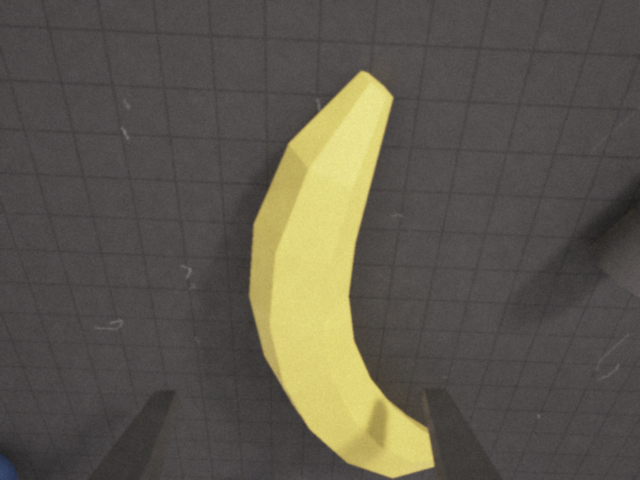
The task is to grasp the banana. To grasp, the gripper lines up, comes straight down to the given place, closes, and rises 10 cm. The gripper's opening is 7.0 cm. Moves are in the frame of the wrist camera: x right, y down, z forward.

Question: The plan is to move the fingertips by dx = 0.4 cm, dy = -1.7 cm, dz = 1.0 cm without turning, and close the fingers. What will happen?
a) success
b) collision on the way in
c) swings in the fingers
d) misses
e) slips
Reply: a

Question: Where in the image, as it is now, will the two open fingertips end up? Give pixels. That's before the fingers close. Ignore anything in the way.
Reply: [201, 331] and [430, 329]

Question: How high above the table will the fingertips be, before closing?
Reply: 0.7 cm
